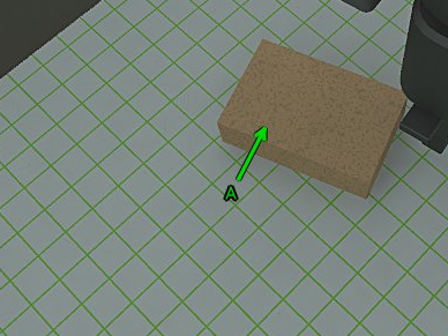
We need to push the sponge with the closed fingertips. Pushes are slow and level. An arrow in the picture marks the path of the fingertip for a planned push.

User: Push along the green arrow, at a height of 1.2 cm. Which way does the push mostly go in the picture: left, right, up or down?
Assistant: up

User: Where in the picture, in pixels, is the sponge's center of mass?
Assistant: [313, 117]

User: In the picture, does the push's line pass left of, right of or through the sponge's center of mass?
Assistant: Left of it

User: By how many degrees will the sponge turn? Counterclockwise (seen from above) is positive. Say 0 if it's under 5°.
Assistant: -17
